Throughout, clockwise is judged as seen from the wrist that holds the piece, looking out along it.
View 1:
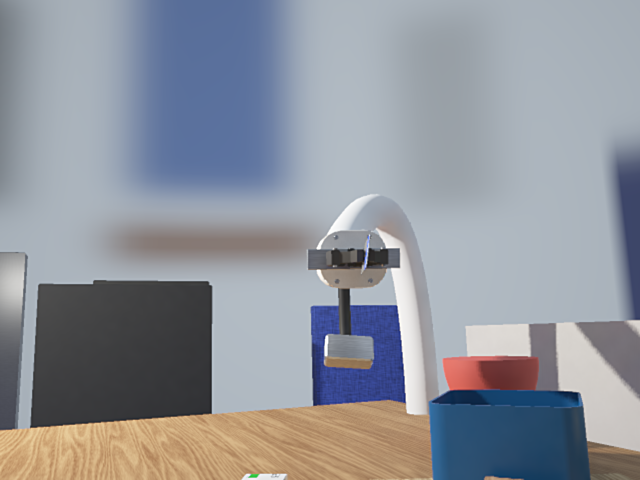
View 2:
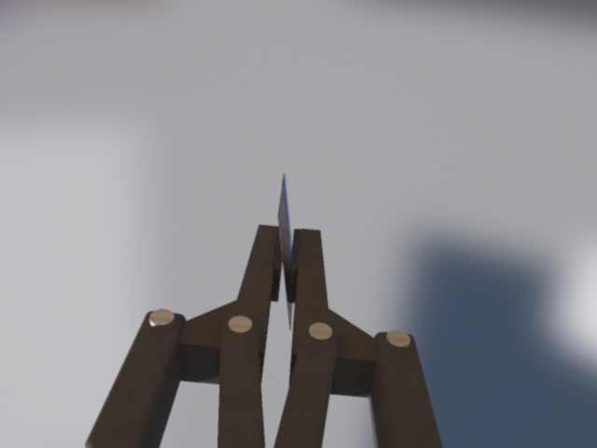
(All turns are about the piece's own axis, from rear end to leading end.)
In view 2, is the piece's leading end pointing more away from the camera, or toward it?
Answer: Away

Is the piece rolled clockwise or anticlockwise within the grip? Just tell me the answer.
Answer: Anticlockwise
